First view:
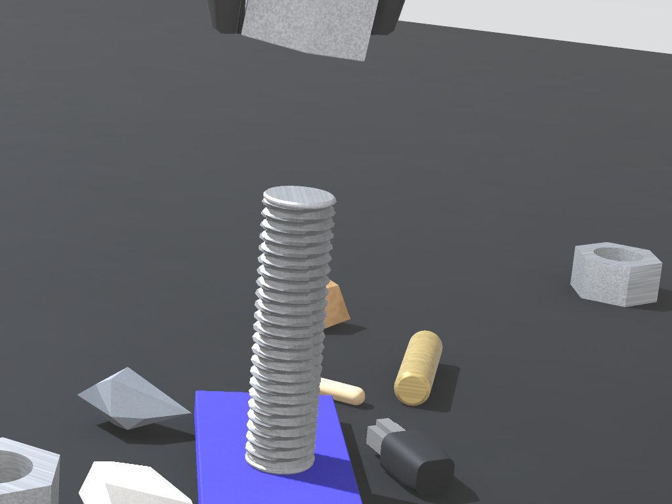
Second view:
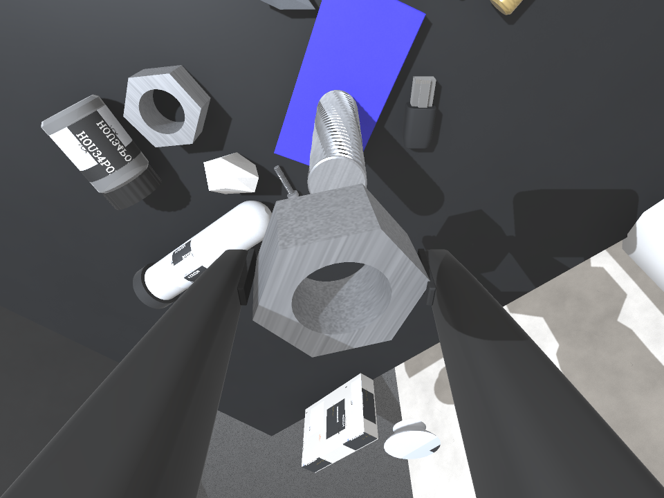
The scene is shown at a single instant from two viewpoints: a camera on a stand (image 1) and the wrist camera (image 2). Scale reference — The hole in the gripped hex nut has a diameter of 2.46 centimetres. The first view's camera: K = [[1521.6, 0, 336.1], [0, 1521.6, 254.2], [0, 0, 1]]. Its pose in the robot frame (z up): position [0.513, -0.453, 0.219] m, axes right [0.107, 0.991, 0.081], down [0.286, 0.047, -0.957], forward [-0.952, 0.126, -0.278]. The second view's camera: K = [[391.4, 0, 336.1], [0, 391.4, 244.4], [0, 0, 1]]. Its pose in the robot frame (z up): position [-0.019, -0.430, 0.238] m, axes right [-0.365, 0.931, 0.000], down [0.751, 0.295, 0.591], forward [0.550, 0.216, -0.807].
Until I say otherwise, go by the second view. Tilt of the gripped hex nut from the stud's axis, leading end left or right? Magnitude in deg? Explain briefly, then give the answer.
Leading end at (330, 249)
20 mm back along its center line: (342, 299)
If it were straight, that would be at (329, 298)
The difference has a component of 12.2 px right
At about 4.11 px/mm, that's 12.2 / 4.11 = 3.0 mm
Its tail end leans asin(3.0 / 20) = 9° that way, so its leading end points left
=> 9 degrees left

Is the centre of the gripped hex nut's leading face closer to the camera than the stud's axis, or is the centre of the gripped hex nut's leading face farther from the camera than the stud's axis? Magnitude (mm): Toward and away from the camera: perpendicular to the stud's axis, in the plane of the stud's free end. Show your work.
The second view: leading end at (330, 249), stud at (337, 184)
The first view: leading end at (299, 43), stud at (299, 194)
Let g be the gap along the axis, d the offset away from the second view's camera, and s the offset to the right in the second view
s ≈ -1.9 mm
In the second view it looks 18.1 mm out along the axis: 0.46 g + 0.89 d + 0.01 s = 18.1
In the first view it looks 46.5 mm out along the axis: 0.97 g - 0.22 d + 0.11 s = 46.5
Solving: g = 47.2 mm, d = -4.1 mm
=> 4.1 mm closer

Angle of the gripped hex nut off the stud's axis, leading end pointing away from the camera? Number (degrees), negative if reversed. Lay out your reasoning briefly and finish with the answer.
If it were straight, the gripped hex nut would be seen about 37° from end-on
It's seen about 39° from end-on
Its tail end leans 39 - 37 = 2° farther from the camera, so its leading end points closer to the camera
=> -2

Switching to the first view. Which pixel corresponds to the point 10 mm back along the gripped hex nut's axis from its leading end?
(306, 12)

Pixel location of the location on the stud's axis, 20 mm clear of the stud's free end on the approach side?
(304, 132)

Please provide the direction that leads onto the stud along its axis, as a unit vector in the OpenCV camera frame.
[-0.08, 0.96, 0.28]

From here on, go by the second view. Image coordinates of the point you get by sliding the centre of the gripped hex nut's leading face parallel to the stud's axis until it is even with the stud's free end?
(332, 175)

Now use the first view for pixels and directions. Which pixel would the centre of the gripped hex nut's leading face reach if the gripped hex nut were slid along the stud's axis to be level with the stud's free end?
(288, 191)
